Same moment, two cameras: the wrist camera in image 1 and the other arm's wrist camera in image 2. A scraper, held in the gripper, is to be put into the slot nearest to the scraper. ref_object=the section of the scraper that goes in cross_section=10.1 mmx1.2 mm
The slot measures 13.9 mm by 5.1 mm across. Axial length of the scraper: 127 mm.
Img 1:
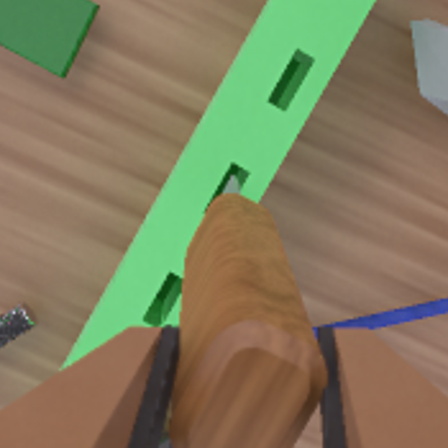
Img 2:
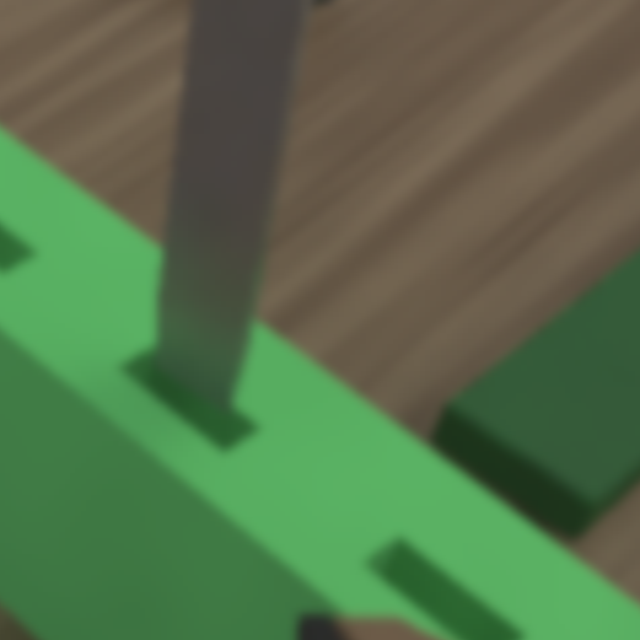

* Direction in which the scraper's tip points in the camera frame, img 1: [-0.06, -0.26, 0.96]
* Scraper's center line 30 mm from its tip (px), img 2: (233, 119)
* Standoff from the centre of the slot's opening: 0.7 mm
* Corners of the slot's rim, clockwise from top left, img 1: (232, 161), (250, 172), (221, 223), (202, 212)
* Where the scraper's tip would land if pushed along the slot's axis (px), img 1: (224, 192)
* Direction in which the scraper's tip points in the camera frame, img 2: [0.01, 0.66, 0.75]
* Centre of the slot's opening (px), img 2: (188, 397)
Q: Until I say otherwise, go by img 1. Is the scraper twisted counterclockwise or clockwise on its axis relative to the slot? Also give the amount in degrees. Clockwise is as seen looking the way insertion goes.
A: Counterclockwise, 2.2 degrees
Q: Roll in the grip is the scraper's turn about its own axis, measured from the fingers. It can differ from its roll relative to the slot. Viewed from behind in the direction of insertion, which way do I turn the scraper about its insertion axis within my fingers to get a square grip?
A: Anticlockwise
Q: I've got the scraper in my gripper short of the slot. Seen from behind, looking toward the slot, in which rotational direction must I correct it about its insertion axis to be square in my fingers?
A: Counter-clockwise
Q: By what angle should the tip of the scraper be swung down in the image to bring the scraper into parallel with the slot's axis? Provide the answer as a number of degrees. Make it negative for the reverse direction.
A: 3.5
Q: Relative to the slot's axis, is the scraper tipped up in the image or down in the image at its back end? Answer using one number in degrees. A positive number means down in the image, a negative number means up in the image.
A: 3.5
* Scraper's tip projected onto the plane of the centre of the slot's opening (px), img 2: (191, 393)
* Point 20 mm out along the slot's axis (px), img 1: (230, 203)
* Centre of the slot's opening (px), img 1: (226, 192)
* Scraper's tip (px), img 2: (192, 388)
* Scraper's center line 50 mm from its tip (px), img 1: (229, 240)
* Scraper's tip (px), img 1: (224, 192)
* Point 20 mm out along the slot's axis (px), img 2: (226, 234)
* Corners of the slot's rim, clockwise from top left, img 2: (116, 367), (154, 343), (262, 428), (224, 453)
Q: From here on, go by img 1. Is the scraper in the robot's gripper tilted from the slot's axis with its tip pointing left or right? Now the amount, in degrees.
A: Right, 0.9 degrees
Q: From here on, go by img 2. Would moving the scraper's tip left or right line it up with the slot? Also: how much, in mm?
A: Left, 0.2 mm
